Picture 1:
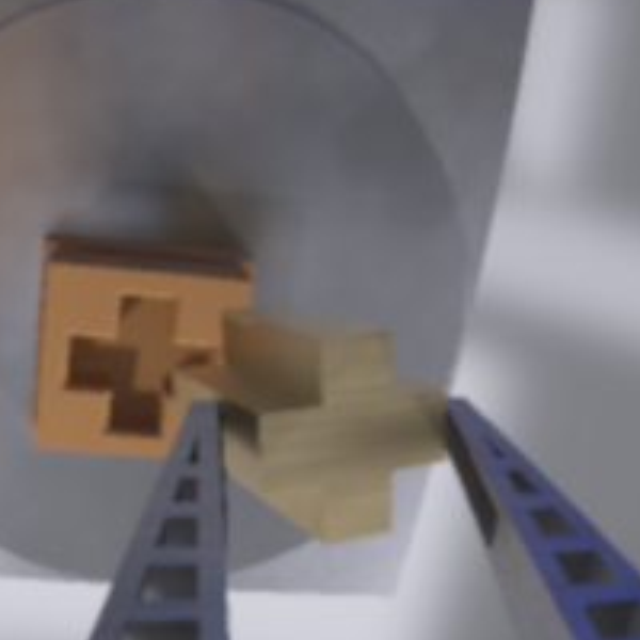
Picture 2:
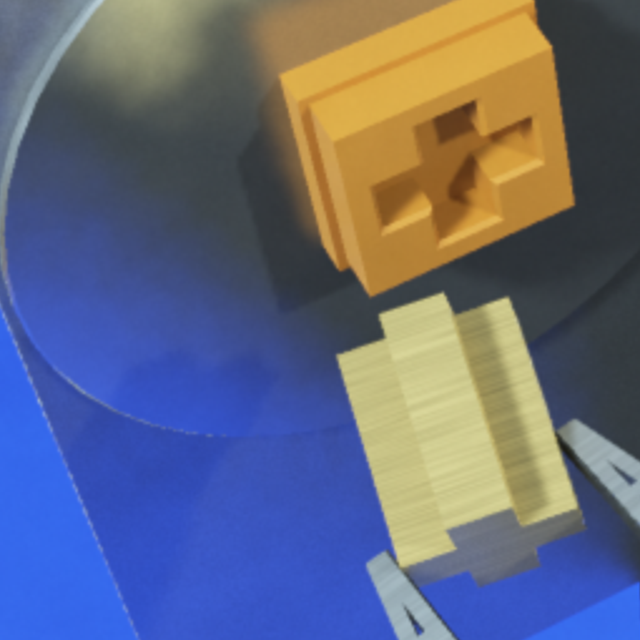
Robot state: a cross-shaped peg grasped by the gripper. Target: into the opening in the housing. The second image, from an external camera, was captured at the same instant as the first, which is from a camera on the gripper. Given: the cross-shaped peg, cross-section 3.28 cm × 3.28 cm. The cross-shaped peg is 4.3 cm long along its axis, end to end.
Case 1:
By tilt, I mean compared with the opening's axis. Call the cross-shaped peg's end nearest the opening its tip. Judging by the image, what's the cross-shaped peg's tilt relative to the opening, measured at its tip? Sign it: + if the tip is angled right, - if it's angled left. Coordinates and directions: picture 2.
14°
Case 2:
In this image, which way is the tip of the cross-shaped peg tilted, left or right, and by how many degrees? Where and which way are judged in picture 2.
Right, 14 degrees
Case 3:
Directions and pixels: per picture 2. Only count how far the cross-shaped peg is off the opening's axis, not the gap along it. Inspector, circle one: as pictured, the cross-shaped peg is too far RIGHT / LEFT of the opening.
Left
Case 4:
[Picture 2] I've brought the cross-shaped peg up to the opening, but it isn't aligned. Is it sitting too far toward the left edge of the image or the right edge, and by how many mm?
The left edge, 21.7 mm
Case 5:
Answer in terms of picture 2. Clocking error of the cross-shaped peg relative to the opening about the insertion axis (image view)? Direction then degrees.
CCW 8 deg
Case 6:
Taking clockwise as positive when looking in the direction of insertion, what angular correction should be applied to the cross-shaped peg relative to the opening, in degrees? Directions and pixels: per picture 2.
8°
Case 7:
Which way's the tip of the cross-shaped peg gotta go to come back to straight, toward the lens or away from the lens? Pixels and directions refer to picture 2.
Away
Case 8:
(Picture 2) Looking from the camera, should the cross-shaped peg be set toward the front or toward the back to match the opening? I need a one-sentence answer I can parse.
It should be set toward the front.
